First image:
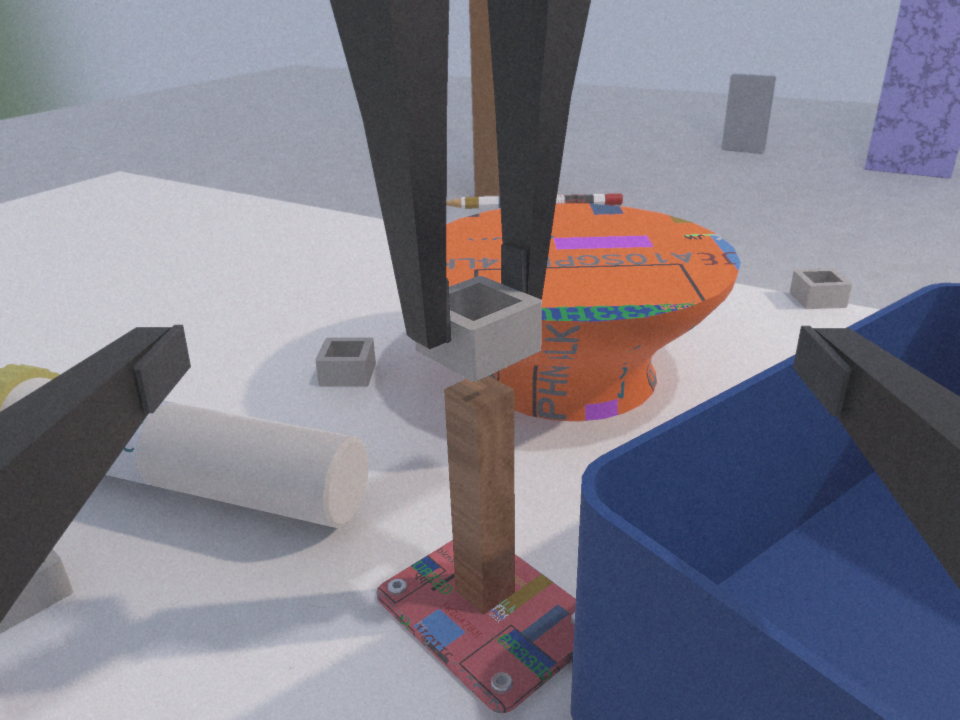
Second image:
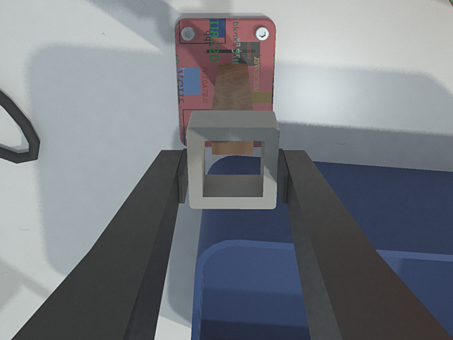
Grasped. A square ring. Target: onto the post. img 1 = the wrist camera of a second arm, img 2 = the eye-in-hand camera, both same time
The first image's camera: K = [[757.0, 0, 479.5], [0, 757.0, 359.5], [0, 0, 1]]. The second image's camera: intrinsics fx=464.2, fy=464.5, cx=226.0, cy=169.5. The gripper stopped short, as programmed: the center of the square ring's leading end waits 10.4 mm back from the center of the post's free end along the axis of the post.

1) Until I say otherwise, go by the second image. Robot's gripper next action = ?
It's lined up and straight, so guide it straight on.

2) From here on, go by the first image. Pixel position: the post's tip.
(479, 389)

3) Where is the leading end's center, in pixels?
(478, 350)

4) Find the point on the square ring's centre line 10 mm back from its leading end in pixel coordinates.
(476, 311)

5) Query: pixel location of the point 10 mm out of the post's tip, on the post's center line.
(477, 352)

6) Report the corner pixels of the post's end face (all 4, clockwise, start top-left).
(444, 389), (480, 371), (514, 389), (476, 408)

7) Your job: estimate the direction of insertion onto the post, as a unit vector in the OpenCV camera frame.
[0.03, 0.88, 0.48]

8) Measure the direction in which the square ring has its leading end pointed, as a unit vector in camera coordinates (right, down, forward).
[0.03, 0.88, 0.48]

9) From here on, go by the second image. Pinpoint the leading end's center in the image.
(232, 149)

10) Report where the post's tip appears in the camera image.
(232, 135)

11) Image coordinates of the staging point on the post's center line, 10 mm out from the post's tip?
(232, 148)

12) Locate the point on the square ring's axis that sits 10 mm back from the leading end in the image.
(232, 165)

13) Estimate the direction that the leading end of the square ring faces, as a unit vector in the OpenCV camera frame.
[0.02, -0.42, 0.91]

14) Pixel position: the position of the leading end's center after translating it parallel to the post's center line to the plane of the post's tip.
(232, 135)

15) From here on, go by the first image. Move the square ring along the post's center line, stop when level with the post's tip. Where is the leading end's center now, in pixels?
(479, 389)
